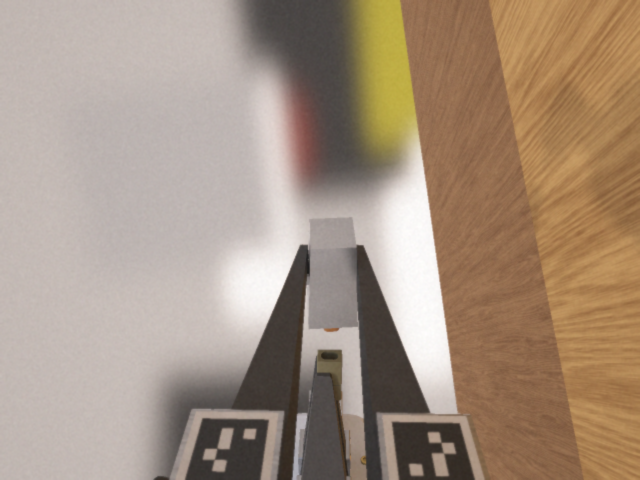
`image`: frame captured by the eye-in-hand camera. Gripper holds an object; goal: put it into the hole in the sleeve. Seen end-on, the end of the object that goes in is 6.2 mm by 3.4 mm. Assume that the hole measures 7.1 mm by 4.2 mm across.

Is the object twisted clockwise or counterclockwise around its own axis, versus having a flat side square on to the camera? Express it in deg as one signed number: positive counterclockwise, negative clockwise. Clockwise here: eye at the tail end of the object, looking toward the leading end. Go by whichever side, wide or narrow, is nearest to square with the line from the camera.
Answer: 4.0

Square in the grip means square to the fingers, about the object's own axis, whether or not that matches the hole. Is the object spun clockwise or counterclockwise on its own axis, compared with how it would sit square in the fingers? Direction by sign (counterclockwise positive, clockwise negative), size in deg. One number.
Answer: 4.0

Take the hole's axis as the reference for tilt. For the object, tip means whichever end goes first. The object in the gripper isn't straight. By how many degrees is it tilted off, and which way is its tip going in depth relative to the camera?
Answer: 10.8°, tip away from the camera

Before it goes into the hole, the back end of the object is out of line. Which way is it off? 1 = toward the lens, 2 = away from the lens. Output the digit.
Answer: 1

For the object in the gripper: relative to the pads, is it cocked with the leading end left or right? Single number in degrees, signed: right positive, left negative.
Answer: 0.1
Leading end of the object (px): x=331, y=328
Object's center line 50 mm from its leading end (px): x=332, y=234
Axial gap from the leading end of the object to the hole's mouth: 1.6 cm
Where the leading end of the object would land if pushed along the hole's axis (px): x=331, y=356
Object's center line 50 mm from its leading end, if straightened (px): x=332, y=215
